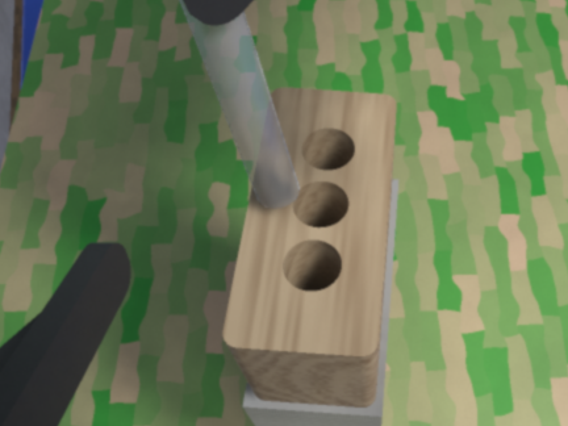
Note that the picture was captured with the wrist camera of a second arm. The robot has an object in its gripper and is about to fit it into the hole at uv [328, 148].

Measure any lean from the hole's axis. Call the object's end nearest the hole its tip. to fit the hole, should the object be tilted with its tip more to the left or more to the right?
left
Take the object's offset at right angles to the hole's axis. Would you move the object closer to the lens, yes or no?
No
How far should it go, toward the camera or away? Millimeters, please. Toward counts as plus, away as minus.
-14.1 mm
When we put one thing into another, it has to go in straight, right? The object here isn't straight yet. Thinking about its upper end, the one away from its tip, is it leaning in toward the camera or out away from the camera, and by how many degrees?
Out away from the camera, 16 degrees.
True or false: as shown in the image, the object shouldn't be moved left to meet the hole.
True
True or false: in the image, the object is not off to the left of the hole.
False
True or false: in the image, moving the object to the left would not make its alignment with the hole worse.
False
